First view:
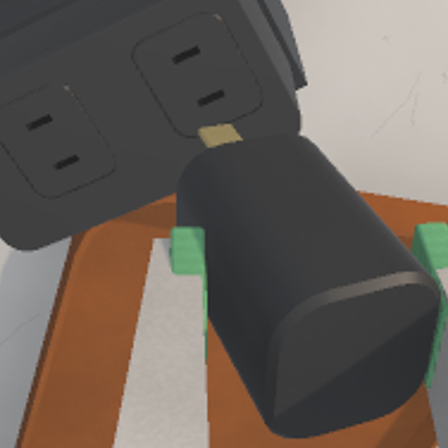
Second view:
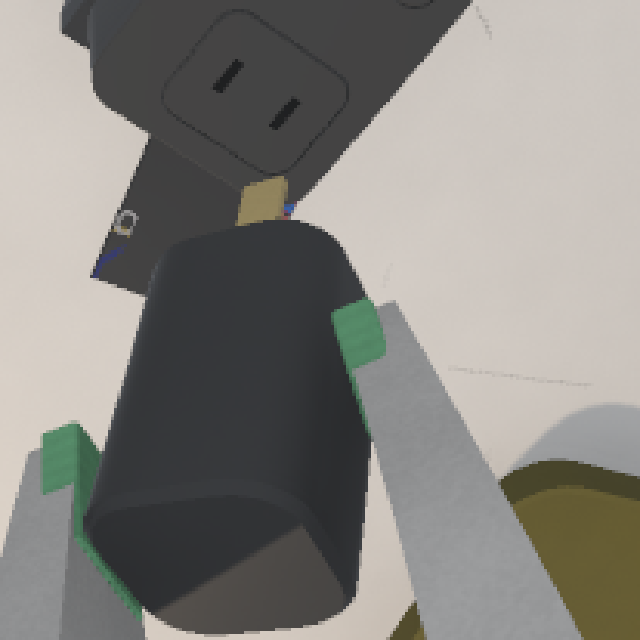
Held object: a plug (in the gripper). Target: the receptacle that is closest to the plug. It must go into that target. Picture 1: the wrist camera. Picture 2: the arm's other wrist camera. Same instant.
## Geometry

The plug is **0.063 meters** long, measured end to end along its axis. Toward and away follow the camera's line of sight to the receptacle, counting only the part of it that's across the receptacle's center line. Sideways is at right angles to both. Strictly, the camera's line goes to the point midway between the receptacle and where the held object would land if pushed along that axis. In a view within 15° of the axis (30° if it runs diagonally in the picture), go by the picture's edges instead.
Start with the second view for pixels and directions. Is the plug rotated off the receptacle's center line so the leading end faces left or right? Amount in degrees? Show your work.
Leading end at (282, 215)
50 mm back along its center line: (236, 483)
If it were straight, that would be at (348, 436)
The difference has a component of 123.7 px left
At about 8.55 px/mm, that's 123.7 / 8.55 = 14.5 mm
Its back end leans asin(14.5 / 50) = 17° that way, so its leading end points right
So: 17 deg right
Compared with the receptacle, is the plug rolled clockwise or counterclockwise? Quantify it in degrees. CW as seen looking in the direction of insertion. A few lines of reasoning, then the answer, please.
Across its leading end, its midline runs from (263, 220) to (302, 210)
Matched to the receptacle, that would run from (269, 226) to (296, 203)
So it's rolled about 27° clockwise
So: 27 deg clockwise
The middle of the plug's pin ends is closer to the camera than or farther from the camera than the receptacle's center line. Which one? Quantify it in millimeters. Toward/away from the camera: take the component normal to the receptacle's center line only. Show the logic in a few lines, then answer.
The second view: leading end at (282, 215), receptacle at (256, 95)
The first view: leading end at (213, 156), receptacle at (198, 77)
Let g be the gap along the axis, d the offset away from the second view's camera, and s the offset to the right in the second view
s ≈ -2.0 mm
In the second view it looks 18.1 mm out along the axis: 0.45 g + 0.89 d + 0.01 s = 18.1
In the first view it looks 15.7 mm out along the axis: 0.48 g - 0.86 d - 0.16 s = 15.7
Solving: g = 36.0 mm, d = 2.2 mm
So: 2.2 mm farther
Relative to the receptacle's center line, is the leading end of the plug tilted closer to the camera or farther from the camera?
closer
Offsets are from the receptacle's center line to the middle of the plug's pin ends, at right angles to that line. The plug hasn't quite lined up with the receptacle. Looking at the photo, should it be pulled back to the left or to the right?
It should be pulled back to the right.
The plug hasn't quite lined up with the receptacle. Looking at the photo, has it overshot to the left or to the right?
It has overshot to the left.
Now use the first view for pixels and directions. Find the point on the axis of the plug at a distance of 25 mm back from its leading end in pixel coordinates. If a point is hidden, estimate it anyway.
(261, 225)
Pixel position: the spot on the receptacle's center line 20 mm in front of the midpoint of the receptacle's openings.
(200, 122)
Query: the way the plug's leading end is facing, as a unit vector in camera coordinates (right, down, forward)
[-0.30, -0.38, 0.88]
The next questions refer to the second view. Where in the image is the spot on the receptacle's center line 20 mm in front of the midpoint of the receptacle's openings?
(274, 148)
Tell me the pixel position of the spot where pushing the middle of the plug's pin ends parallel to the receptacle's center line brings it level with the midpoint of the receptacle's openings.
(249, 109)
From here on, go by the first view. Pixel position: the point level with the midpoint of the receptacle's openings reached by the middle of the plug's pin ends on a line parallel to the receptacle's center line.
(208, 69)
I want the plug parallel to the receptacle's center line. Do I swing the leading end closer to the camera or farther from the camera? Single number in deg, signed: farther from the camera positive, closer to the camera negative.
-2
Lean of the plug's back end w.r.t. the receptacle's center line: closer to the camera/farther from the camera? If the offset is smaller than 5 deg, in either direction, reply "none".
none
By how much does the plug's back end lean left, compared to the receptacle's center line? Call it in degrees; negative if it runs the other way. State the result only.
-17
